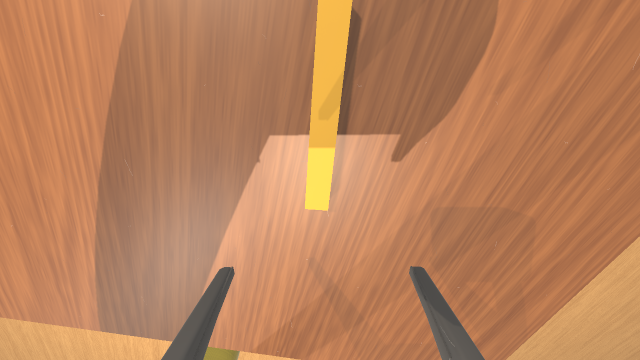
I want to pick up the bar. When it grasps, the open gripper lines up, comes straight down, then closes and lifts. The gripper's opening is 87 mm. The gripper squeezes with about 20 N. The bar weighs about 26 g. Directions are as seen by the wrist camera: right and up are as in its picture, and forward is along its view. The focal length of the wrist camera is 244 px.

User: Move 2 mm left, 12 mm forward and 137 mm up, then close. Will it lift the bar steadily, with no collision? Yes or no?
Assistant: Yes

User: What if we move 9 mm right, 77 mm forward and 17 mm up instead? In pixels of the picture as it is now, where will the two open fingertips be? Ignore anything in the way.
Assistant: (278, 213) and (385, 213)

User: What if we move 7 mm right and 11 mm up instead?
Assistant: (248, 248) and (424, 247)

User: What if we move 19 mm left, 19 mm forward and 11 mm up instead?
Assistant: (212, 238) and (364, 237)

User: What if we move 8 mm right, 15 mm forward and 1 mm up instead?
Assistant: (257, 258) and (413, 257)
